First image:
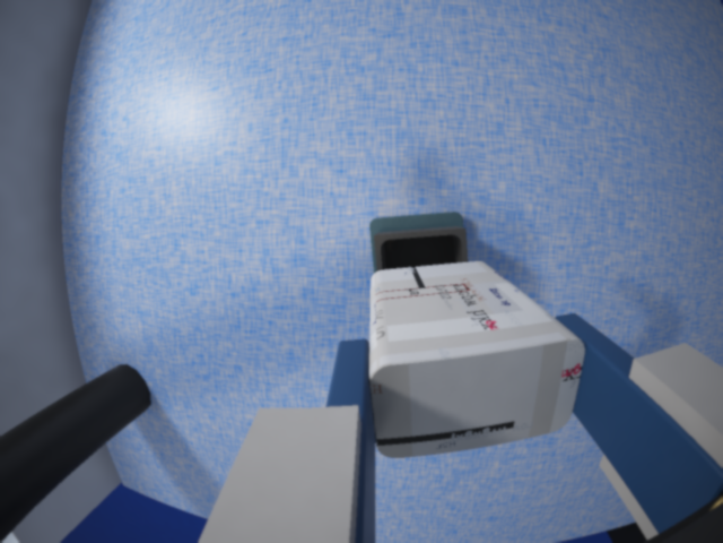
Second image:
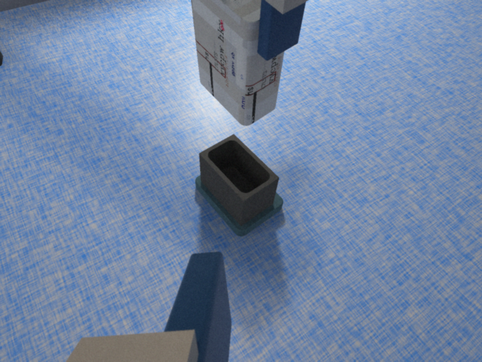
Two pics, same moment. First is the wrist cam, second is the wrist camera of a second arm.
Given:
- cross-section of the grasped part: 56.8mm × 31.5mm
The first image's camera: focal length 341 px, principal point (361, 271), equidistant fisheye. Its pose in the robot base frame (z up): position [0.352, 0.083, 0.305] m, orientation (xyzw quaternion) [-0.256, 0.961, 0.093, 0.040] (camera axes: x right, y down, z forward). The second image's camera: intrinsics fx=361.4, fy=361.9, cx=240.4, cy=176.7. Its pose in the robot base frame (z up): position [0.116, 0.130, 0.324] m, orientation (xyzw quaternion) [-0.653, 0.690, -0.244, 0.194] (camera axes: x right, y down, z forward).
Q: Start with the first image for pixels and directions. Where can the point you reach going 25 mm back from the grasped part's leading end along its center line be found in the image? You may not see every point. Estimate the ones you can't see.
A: (442, 317)
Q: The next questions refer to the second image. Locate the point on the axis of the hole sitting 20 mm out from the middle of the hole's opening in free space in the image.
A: (239, 151)
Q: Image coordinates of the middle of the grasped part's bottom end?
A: (237, 93)
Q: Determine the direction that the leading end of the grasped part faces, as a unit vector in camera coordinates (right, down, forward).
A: [-0.02, 0.48, 0.88]
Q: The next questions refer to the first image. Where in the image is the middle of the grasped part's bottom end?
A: (432, 297)
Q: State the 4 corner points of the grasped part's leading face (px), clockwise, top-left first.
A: (369, 271), (489, 260), (488, 321), (375, 333)
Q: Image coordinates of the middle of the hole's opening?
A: (422, 260)
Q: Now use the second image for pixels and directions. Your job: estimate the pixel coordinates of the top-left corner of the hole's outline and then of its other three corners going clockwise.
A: (204, 153), (233, 138), (273, 176), (244, 195)
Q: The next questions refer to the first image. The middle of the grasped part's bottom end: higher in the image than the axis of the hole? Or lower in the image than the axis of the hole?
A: Lower
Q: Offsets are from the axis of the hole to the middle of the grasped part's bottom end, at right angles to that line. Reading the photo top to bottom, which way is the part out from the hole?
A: Toward the bottom
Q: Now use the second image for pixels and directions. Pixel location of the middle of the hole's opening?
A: (238, 165)
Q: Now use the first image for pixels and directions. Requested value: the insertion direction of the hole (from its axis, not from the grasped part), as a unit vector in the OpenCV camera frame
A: [0.12, -0.16, 0.98]
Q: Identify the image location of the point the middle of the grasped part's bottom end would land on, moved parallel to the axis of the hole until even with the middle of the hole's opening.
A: (422, 269)
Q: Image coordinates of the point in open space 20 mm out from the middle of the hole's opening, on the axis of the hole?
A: (423, 264)
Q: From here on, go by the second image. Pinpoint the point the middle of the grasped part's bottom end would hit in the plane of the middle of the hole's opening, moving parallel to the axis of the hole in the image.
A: (233, 168)
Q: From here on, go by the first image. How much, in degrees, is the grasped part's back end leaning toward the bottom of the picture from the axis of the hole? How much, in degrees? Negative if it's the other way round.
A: 6
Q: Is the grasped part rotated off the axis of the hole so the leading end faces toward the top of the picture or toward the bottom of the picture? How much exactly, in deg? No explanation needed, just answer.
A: 6° up
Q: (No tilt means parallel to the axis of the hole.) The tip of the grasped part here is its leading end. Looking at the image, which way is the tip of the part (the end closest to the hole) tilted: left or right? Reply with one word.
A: left
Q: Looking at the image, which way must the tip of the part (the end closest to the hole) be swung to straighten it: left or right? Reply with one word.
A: right
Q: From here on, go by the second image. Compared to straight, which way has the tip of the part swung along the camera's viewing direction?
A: Away from the camera
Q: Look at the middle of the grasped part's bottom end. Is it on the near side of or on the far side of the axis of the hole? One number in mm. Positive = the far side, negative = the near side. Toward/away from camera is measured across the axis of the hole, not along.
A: -4.0
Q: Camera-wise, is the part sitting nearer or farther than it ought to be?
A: nearer
